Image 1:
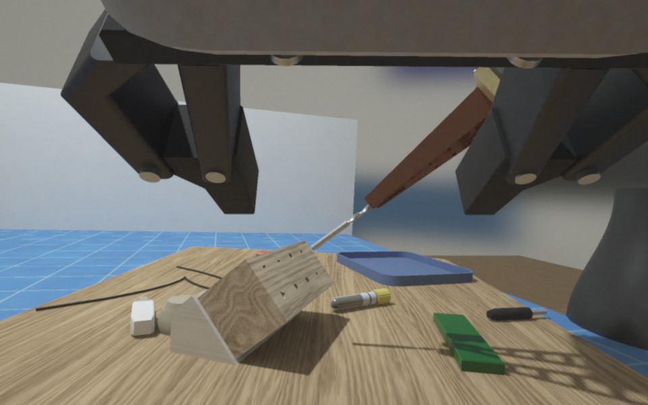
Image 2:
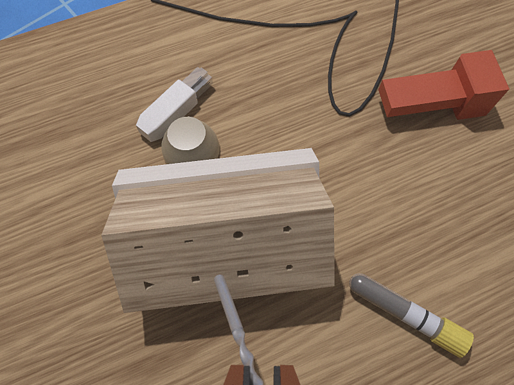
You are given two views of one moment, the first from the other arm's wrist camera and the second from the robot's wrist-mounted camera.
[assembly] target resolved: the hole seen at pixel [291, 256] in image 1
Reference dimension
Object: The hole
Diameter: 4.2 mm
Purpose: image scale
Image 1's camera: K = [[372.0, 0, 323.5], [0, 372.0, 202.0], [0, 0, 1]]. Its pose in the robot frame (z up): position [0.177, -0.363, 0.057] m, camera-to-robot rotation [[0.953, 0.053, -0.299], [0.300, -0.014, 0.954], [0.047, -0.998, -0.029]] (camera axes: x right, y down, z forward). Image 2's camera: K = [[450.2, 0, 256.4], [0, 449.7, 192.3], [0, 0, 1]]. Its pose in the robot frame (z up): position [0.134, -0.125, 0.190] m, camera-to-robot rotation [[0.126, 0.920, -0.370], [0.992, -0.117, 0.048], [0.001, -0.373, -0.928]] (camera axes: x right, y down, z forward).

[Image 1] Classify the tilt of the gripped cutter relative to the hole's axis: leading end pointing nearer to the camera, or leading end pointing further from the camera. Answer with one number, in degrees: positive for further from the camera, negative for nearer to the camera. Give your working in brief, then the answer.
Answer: If it were straight, the gripped cutter would be seen about 70° from end-on
It's seen about 81° from end-on
Its tail end leans 81 - 70 = 11° further from the camera, so its leading end points nearer to the camera
So: -11
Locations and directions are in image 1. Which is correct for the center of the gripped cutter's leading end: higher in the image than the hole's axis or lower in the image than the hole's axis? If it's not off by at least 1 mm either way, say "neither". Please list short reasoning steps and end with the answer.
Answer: Leading end at (312, 248), hole at (291, 256)
Gap along the axis ≈ 19.0 mm
Pushed straight in, it lands at (290, 265)
Its miss has a component of 7.2 px toward the bottom of the picture
Scale that way ≈ 1.48 px/mm
Offset = 7.2 / 1.48 = 4.9 mm
So: Lower
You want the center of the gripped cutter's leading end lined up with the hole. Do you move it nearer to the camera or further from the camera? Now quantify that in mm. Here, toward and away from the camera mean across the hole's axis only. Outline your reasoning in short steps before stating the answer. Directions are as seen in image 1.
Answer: Image 1: leading end at (312, 248), hole at (291, 256)
Image 2: leading end at (218, 278), hole at (238, 235)
Let g be the gap along the axis, d the offset away from image 1's camera, and s the offset downward in image 1
s ≈ 4.8 mm
In image 1 it looks 13.6 mm out along the axis: 0.92 g + 0.39 d = 13.6
In image 2 it looks -9.0 mm across the axis (right is positive): 0.99 d + 0.12 s = -9.0
Solving: g = 18.9 mm, d = -9.7 mm
So: 9.7 mm further
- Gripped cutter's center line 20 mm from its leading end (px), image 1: (336, 230)
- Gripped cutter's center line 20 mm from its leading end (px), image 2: (231, 313)
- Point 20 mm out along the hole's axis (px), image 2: (241, 264)
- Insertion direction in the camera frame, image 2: [-0.10, -0.46, 0.88]
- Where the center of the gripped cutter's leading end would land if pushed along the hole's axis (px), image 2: (217, 249)
